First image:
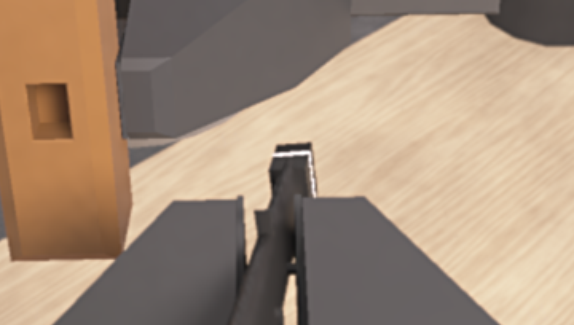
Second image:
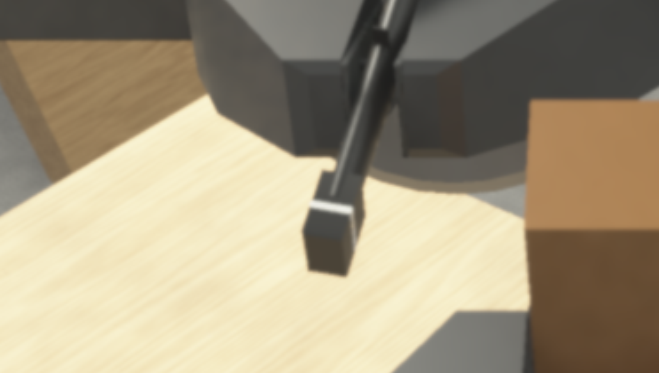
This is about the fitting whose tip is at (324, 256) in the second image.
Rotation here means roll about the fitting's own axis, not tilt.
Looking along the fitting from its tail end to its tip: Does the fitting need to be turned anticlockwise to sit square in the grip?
no
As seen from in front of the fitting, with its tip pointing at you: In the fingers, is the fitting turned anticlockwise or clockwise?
clockwise
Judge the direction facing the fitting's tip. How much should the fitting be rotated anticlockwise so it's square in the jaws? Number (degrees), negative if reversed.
6
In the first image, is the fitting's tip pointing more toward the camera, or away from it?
away
